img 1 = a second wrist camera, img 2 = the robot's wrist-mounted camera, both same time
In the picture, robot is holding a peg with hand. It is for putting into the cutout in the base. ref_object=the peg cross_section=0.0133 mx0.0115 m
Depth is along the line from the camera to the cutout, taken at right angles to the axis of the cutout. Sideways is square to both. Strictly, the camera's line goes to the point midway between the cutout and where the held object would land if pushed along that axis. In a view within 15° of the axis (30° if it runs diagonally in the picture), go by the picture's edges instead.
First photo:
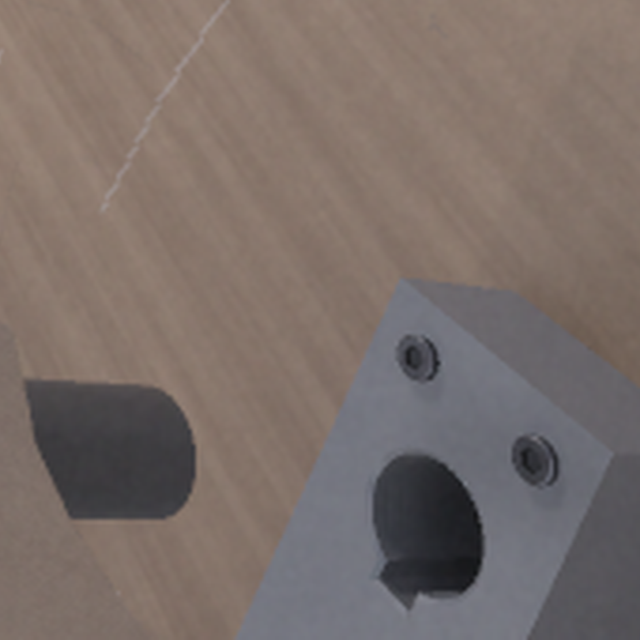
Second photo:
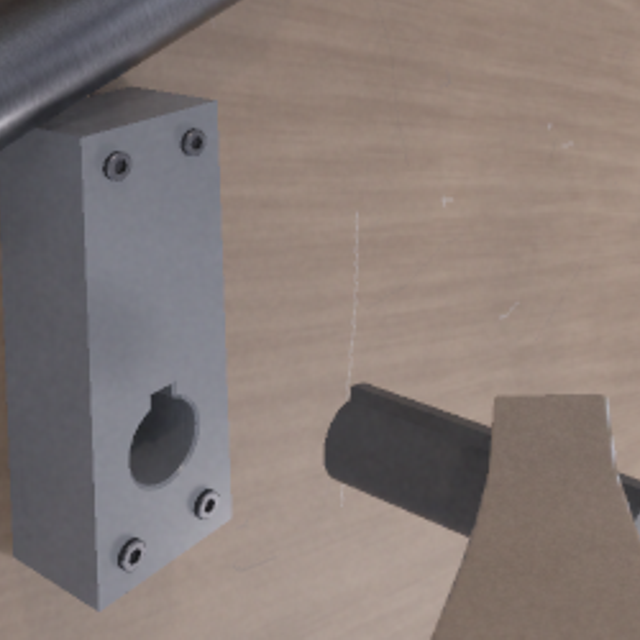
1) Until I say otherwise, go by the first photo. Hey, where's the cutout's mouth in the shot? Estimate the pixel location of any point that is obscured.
(422, 524)

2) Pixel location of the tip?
(150, 451)

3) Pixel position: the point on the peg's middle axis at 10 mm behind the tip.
(80, 449)

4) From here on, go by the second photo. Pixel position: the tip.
(350, 438)

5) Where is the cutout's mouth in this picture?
(165, 442)

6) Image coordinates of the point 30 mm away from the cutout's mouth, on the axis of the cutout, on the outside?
(305, 507)

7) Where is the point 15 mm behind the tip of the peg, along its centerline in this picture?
(429, 469)

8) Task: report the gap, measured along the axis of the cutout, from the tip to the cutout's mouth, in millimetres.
27

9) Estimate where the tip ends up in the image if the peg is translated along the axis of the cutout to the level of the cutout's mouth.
(227, 389)

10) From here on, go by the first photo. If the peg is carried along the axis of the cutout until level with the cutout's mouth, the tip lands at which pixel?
(319, 455)

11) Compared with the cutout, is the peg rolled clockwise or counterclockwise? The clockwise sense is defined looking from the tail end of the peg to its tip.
clockwise

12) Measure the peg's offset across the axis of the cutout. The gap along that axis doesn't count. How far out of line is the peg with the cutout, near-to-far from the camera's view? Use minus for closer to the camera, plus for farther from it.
+11 mm

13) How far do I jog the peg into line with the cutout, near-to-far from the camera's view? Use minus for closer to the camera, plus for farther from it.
-11 mm
